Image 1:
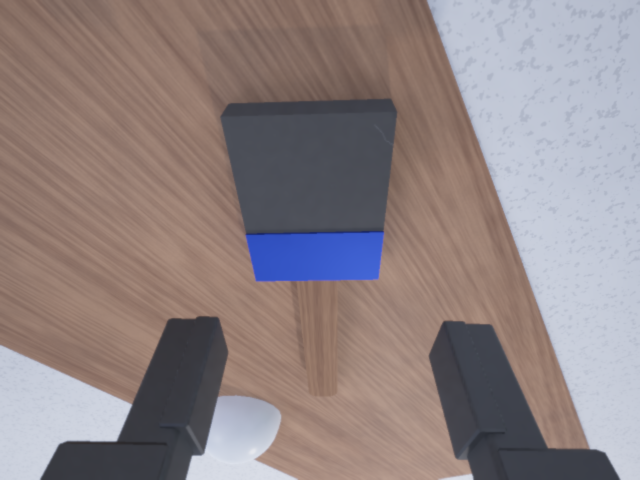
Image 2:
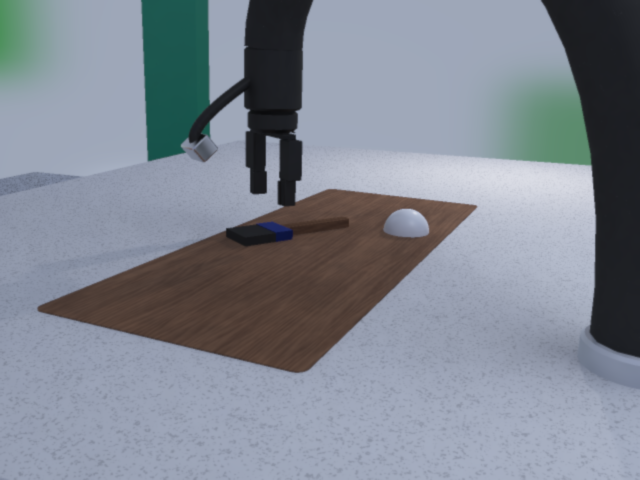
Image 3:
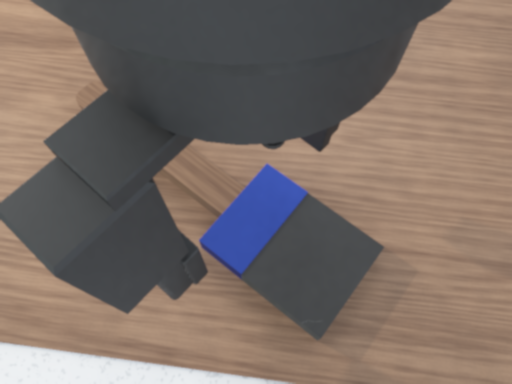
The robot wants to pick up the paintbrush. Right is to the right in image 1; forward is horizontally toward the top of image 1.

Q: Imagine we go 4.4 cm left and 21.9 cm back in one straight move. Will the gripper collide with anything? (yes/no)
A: no
